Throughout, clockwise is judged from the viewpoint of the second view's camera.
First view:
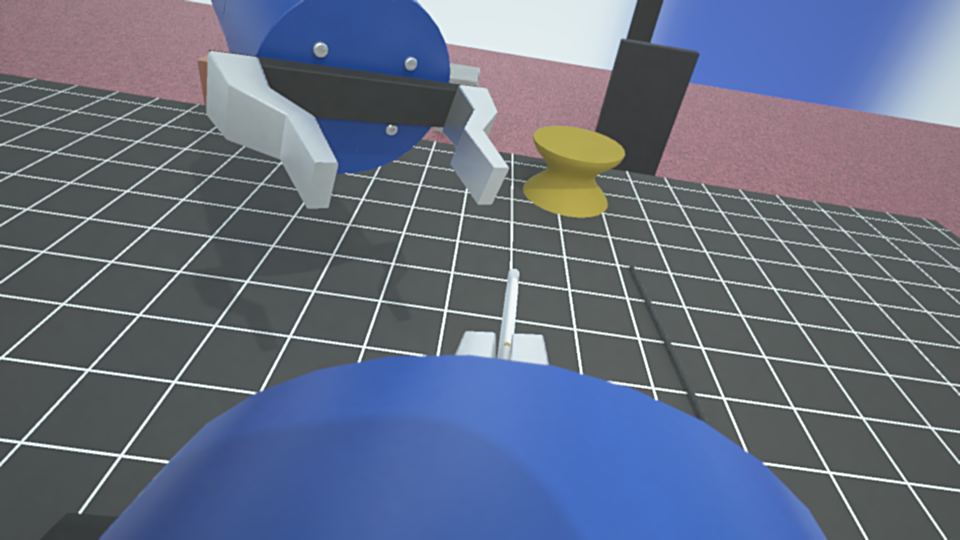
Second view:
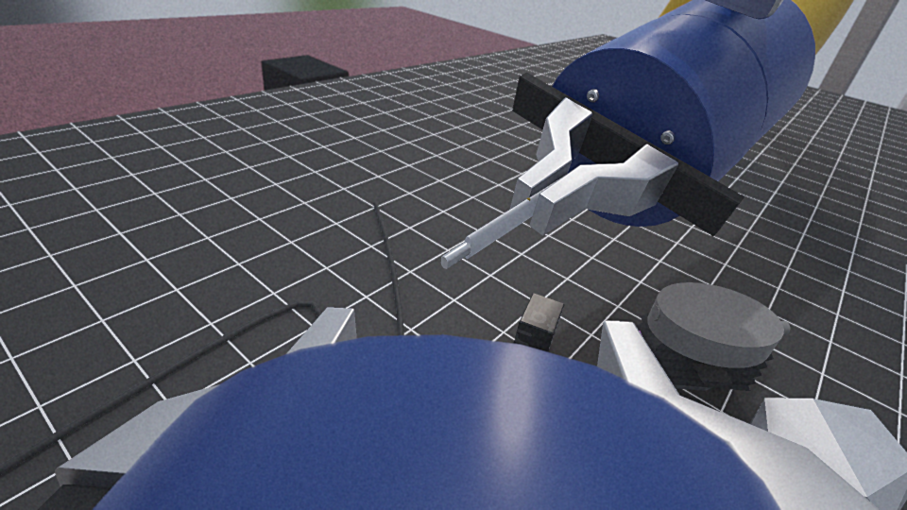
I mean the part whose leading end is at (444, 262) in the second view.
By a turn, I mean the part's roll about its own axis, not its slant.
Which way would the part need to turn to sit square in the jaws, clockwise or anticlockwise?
clockwise

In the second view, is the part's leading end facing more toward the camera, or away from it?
toward
